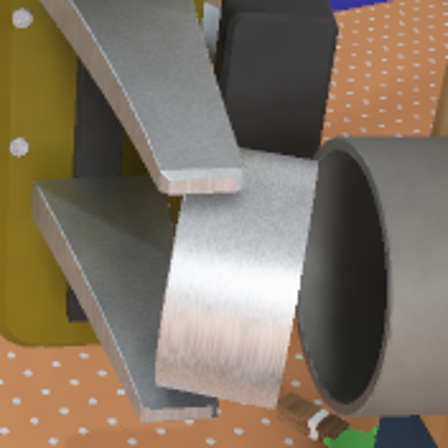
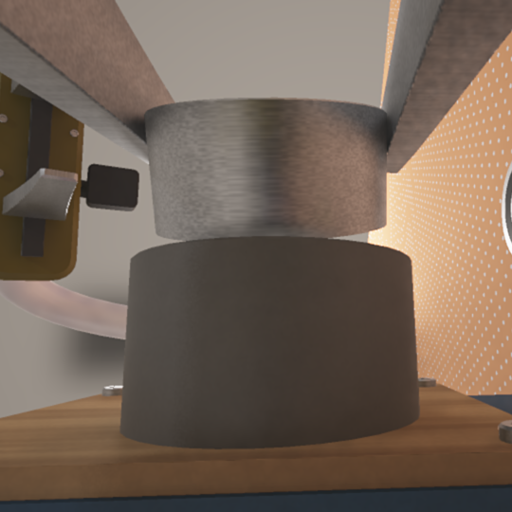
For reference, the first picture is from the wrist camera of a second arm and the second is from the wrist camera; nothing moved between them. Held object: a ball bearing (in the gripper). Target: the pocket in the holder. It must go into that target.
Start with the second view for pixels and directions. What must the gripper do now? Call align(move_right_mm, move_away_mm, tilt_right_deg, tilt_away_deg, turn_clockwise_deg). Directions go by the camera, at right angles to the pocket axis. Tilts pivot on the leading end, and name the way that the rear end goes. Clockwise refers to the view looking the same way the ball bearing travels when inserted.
align(0.3, -4.2, 3, 21, 0)
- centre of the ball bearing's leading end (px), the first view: [296, 284]
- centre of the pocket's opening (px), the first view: [336, 275]
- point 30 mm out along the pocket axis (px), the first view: [182, 278]
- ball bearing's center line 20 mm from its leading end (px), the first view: [190, 264]
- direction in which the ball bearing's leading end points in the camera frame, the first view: [0.96, 0.17, -0.21]
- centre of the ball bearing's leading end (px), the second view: [275, 225]
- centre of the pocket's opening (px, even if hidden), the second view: [277, 265]
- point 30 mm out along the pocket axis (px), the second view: [277, 125]
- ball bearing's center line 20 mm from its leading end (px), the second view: [270, 127]
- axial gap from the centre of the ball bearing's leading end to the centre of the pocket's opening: 9.3 mm
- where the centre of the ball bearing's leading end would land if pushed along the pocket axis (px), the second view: [275, 268]
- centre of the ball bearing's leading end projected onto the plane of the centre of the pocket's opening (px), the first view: [344, 283]
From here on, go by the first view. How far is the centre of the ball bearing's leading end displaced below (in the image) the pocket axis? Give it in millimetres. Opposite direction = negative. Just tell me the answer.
1.6
